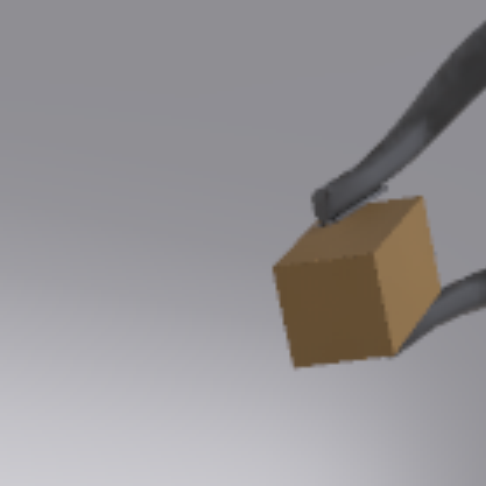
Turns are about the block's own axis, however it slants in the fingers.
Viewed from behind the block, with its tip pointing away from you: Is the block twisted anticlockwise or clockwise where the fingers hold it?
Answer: Anticlockwise
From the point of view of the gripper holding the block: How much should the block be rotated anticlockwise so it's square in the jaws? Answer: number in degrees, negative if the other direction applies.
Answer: -13
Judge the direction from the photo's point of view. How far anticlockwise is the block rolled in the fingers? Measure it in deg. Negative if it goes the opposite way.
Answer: -13
